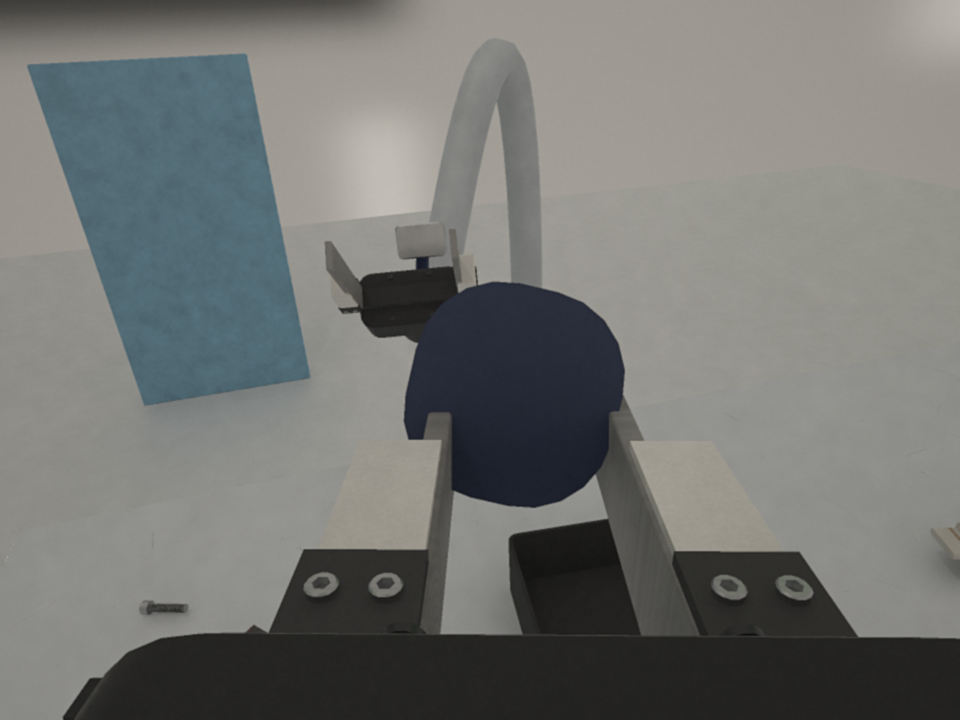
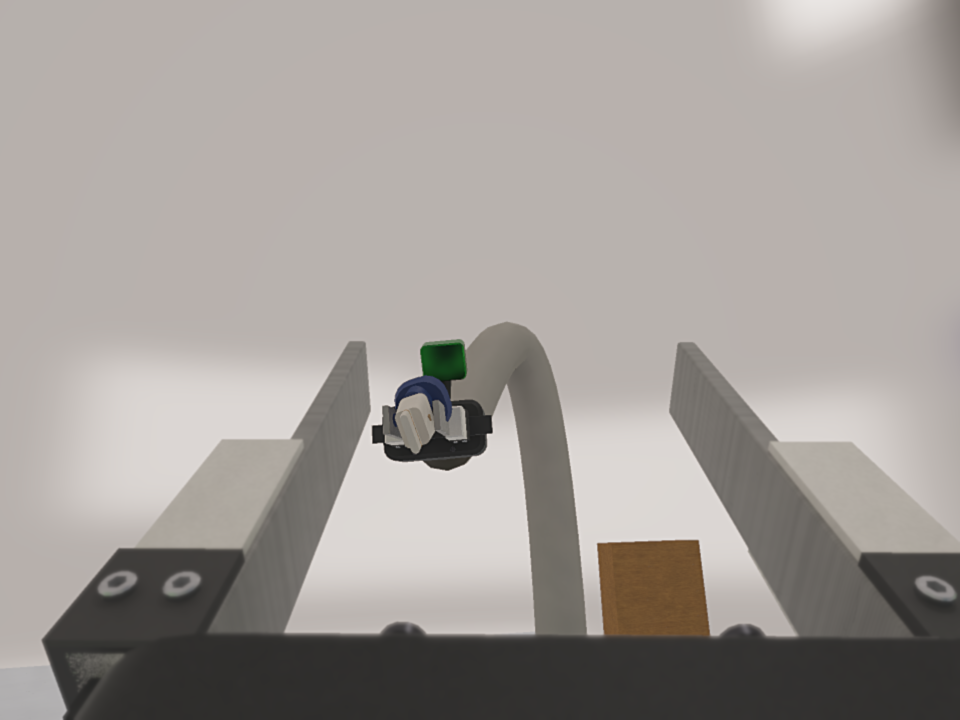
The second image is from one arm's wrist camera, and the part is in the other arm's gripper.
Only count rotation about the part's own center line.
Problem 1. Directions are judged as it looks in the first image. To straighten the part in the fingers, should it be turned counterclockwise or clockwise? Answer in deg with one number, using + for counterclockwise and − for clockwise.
+13
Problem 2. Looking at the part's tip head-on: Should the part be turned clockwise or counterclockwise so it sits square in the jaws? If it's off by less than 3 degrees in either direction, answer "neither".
Clockwise
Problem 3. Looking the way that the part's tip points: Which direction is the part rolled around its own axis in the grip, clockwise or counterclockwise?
Clockwise
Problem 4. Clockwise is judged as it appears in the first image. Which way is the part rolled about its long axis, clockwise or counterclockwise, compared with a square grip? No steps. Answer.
Clockwise
